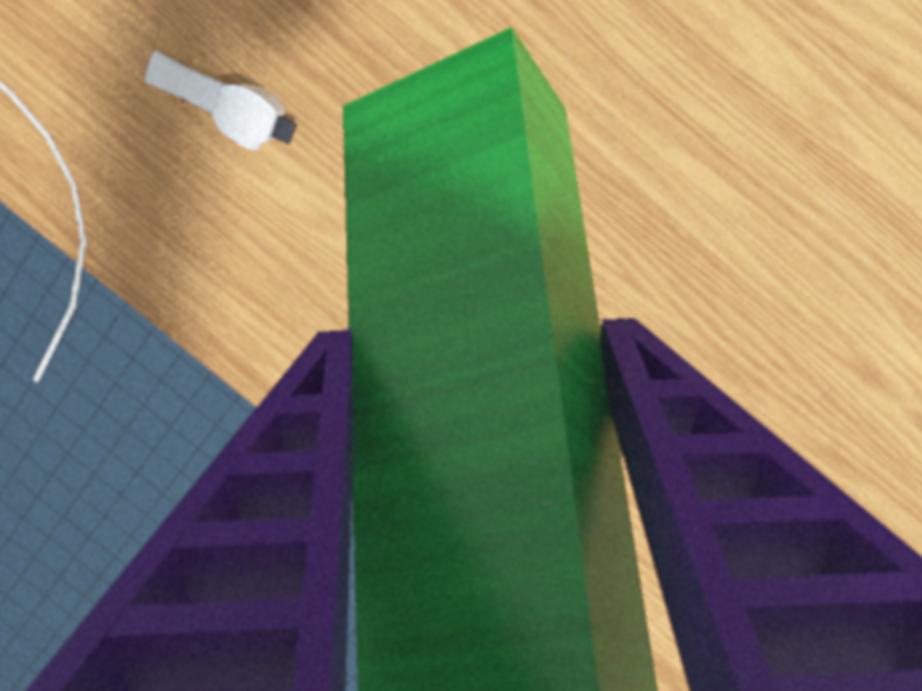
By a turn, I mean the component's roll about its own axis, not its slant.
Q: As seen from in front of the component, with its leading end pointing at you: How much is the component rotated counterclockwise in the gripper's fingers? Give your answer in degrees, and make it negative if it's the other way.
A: -30
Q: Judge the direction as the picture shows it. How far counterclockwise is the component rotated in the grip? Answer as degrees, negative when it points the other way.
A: +30
